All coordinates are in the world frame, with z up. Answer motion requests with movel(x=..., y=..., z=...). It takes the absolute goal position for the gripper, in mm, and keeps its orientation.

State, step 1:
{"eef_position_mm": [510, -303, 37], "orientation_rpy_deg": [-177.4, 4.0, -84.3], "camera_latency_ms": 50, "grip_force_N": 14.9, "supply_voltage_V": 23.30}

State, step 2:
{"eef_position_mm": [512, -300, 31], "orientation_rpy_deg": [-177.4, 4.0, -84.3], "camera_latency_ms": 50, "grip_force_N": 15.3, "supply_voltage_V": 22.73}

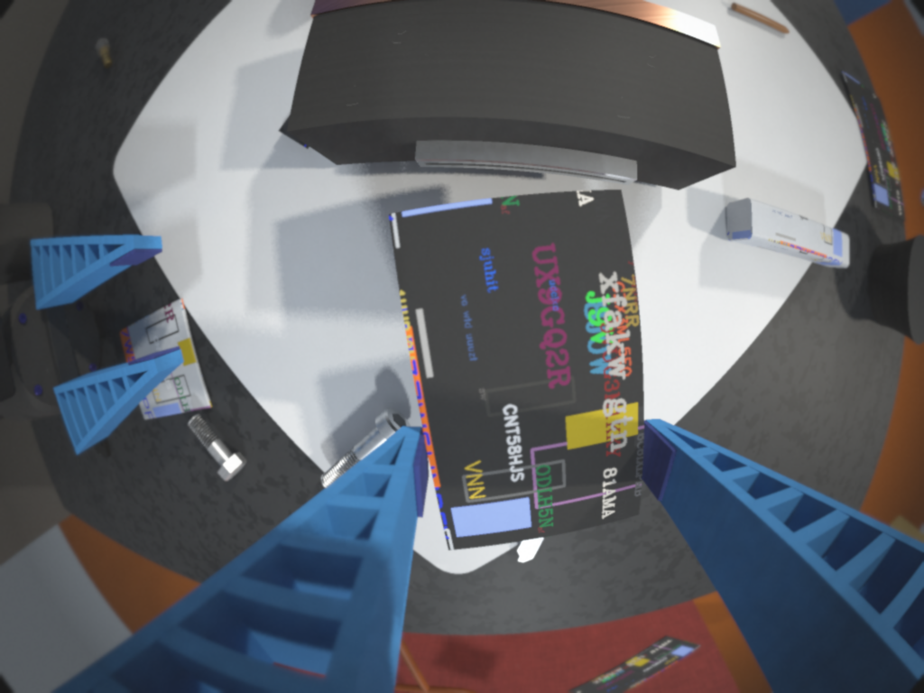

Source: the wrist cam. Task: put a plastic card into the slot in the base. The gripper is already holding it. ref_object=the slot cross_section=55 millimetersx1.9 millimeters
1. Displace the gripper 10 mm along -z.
movel(x=512, y=-300, z=21)
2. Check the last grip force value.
15.3 N
